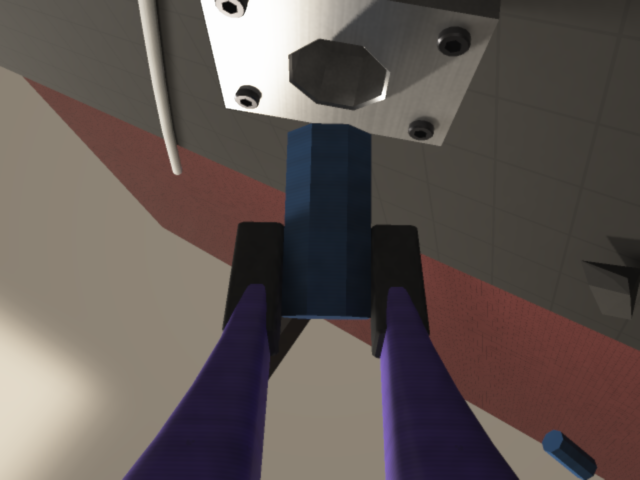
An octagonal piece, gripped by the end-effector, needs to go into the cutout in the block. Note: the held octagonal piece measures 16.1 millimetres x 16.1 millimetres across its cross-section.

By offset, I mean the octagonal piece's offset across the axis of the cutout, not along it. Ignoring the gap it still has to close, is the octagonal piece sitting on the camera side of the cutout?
No
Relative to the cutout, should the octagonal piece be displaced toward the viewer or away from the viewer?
Toward the viewer
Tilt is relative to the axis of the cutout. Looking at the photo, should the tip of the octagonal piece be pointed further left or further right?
It should be pointed further right.
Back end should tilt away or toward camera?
toward
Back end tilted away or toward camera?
away
